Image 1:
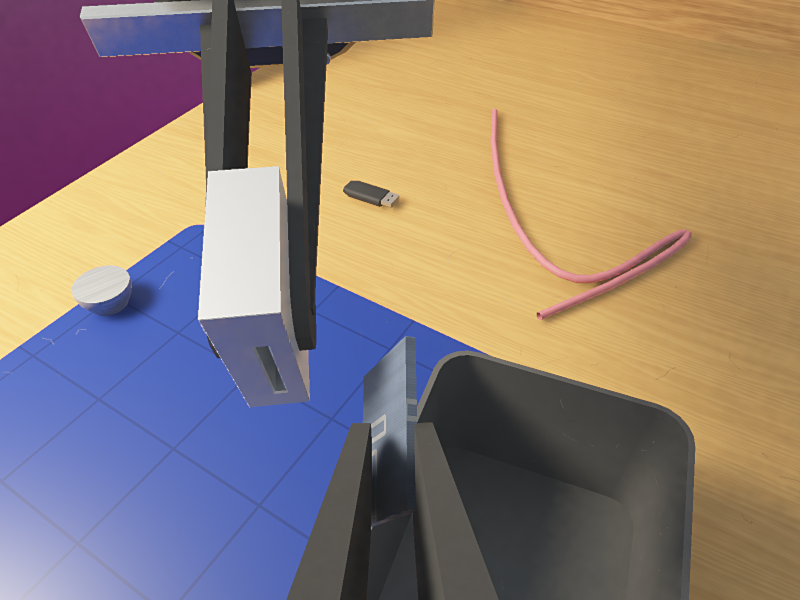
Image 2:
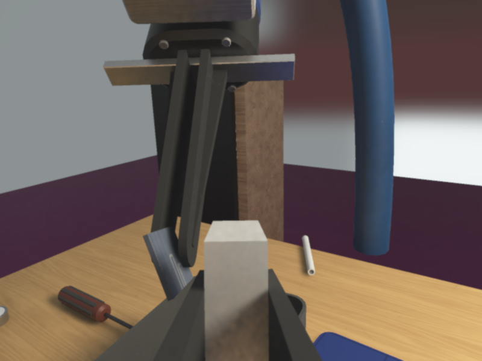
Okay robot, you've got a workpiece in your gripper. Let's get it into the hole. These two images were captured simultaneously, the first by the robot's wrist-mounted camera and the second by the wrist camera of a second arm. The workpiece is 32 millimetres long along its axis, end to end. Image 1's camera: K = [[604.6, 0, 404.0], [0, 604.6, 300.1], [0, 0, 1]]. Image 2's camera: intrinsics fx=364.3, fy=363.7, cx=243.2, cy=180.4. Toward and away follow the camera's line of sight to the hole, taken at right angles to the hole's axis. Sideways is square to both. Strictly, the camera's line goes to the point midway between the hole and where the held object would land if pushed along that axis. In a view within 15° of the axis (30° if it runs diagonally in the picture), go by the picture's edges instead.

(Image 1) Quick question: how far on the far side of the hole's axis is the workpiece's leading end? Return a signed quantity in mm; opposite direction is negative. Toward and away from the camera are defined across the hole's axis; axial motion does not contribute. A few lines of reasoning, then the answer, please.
Image 1: leading end at [387, 357], hole at [271, 371]
Image 2: leading end at [157, 267], hole at [232, 296]
Let g be the gap along the axis, d the offset away from image 1's camera, and s the offset to the right in image 1
s ≈ 24.8 mm
In image 1 it looks -2.3 mm out along the axis: 0.91 g + 0.41 d - 0.04 s = -2.3
In image 2 it looks 9.2 mm out along the axis: 0.33 g - 0.94 d - 0.1 s = 9.2
Solving: g = 3.6 mm, d = -11.2 mm
Final answer: -11.2
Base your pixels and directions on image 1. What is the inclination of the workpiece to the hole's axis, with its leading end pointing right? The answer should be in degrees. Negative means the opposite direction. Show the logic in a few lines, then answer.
Leading end at [387, 357]
30 mm back along its center line: [387, 508]
If it were straight, that would be at [403, 506]
The difference has a component of 15.5 px left
At about 5.41 px/mm, that's 15.5 / 5.41 = 2.9 mm
Its back end leans asin(2.9 / 30) = 6° that way, so its leading end points right
Final answer: 6
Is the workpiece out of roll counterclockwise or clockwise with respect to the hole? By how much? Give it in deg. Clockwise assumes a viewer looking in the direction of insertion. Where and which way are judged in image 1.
Clockwise, 22°
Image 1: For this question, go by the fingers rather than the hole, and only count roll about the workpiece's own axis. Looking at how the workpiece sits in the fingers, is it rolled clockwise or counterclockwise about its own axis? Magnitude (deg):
Clockwise, 22°
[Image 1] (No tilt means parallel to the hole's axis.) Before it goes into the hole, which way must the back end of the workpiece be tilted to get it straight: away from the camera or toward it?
The back end must be tilted 4° toward the camera.
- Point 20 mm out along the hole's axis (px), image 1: [272, 461]
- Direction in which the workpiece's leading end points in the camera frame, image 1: [-0.01, -0.89, 0.46]
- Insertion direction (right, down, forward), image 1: [-0.11, -0.86, 0.50]
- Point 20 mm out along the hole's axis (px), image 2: [232, 279]
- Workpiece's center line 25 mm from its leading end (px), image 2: [176, 255]
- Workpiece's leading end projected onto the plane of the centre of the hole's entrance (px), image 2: [155, 270]
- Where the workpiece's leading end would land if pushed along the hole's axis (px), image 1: [385, 342]
